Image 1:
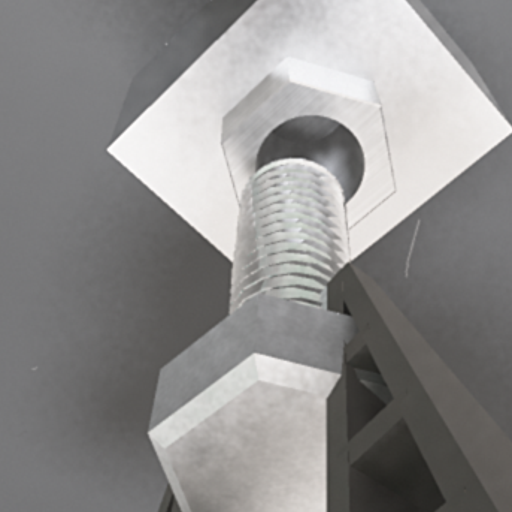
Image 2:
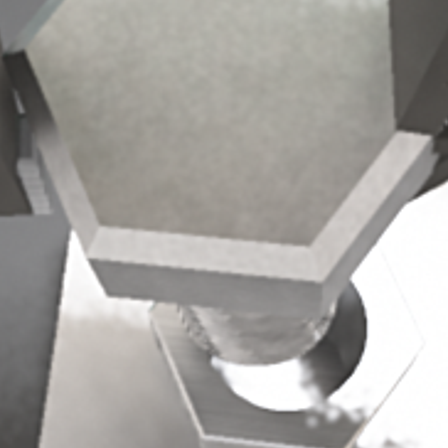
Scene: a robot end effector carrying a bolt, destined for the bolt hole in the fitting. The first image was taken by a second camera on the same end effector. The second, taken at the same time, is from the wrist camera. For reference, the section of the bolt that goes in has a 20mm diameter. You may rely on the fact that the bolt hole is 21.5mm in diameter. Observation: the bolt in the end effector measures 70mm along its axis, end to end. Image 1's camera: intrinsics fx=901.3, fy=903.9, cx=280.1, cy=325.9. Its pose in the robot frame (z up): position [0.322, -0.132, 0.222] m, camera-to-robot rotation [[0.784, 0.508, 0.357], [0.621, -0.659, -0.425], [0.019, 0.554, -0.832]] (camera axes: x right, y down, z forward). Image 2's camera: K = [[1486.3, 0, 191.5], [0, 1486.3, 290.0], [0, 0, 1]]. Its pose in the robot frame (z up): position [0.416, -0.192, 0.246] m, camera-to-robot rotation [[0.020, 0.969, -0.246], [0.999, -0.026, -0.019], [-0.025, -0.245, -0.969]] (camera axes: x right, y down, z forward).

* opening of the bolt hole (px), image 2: [286, 326]
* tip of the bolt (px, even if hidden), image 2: [257, 291]
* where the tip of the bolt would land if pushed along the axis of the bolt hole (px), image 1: [291, 177]
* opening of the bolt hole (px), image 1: [310, 167]
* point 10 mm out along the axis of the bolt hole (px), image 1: [312, 190]
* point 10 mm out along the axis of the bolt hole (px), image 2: [289, 308]
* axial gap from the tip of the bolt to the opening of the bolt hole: 12.1 mm
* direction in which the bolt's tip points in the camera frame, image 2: [0.08, 0.25, 0.97]

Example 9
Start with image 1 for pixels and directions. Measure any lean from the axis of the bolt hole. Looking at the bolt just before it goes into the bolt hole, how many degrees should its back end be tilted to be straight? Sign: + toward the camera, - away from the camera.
+2°

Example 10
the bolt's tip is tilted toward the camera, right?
yes
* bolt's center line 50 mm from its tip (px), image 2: [238, 153]
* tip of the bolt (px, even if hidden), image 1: [293, 204]

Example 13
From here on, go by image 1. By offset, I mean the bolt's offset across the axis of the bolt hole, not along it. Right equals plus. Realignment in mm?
3.9 mm

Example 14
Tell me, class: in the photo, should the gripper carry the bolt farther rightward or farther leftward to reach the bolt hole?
It should carry it farther rightward.
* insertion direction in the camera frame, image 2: [0.02, 0.25, 0.97]
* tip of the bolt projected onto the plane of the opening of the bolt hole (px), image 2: [256, 314]

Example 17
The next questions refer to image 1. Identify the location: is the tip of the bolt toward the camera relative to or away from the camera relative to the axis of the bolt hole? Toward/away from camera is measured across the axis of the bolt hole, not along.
away

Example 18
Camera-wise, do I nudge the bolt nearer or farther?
nearer

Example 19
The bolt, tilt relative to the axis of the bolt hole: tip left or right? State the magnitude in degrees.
right, 2°
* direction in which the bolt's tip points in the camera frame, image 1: [0.02, -0.59, 0.81]
